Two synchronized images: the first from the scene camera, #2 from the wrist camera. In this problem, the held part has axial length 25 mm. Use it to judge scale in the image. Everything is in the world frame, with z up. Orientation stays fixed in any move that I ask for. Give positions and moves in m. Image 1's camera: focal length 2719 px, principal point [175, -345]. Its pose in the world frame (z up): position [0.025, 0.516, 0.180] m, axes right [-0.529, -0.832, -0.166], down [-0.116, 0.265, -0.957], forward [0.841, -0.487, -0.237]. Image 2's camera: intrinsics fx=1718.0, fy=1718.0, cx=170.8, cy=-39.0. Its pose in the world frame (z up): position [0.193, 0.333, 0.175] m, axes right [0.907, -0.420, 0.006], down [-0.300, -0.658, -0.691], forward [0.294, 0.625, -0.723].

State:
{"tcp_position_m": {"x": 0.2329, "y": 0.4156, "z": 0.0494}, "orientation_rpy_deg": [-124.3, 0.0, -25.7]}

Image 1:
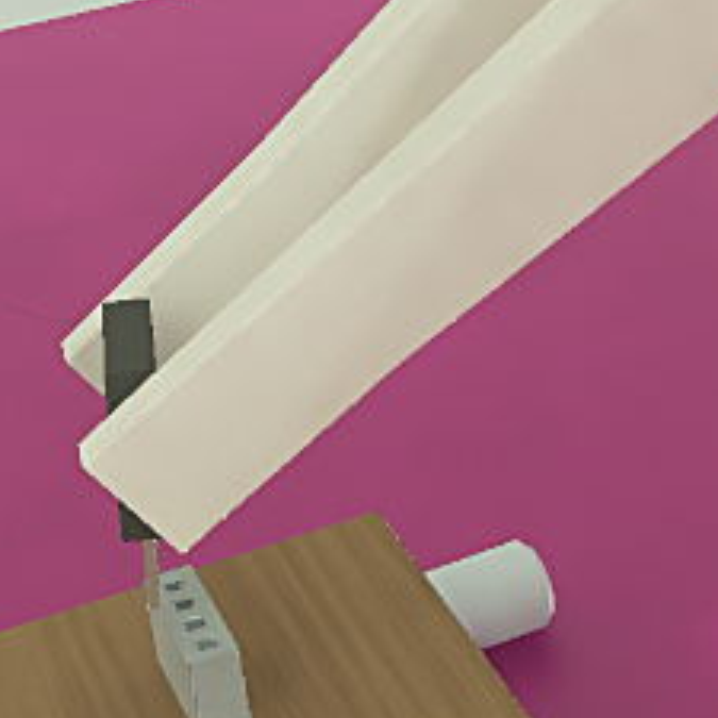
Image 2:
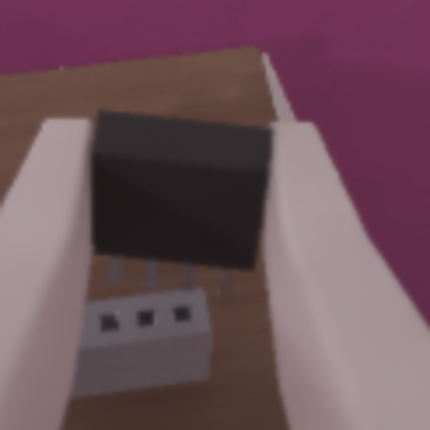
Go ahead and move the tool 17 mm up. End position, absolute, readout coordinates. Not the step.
{"x": 0.2329, "y": 0.4156, "z": 0.0664}

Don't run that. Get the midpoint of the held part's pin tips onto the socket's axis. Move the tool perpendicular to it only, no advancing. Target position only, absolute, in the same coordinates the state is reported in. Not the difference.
{"x": 0.2282, "y": 0.4150, "z": 0.0494}
